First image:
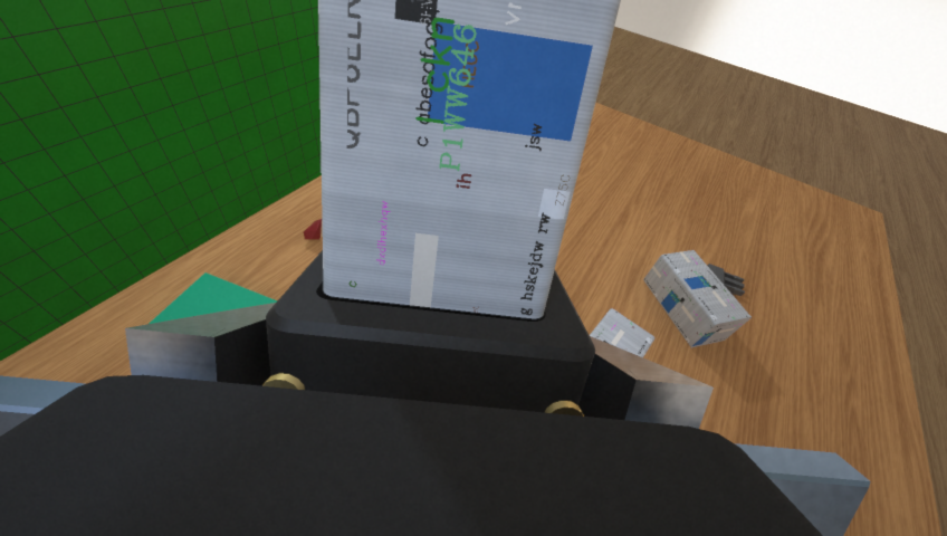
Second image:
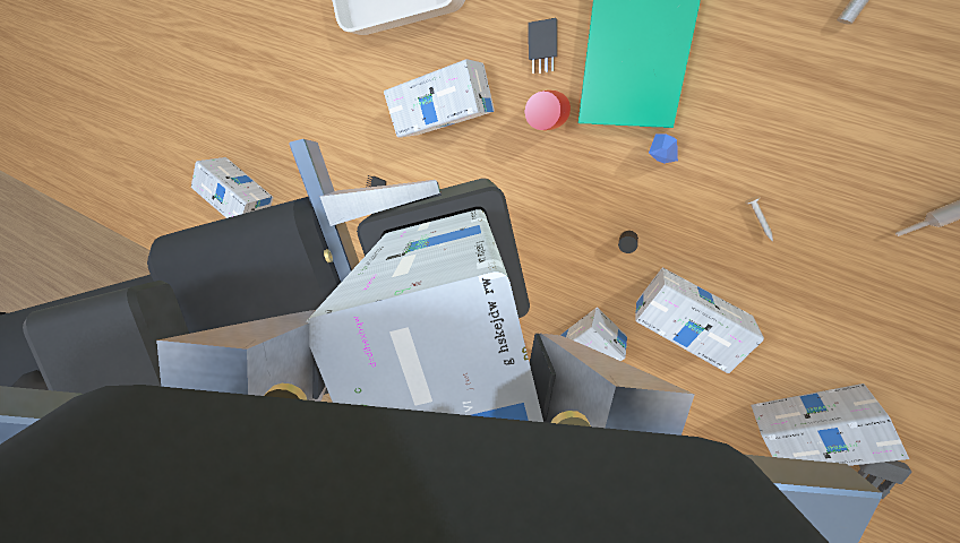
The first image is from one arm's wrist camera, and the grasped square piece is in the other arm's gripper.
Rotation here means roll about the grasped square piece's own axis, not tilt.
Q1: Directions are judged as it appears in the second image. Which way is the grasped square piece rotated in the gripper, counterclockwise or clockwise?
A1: Counterclockwise
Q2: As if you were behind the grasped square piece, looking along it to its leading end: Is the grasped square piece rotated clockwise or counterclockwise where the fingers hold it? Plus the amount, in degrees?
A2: Counterclockwise, 22°
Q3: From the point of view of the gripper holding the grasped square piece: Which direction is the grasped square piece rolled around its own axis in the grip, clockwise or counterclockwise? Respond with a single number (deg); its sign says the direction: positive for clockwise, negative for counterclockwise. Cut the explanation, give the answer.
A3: -22
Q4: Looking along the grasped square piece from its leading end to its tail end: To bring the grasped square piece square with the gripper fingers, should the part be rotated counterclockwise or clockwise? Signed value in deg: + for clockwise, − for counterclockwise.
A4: -22
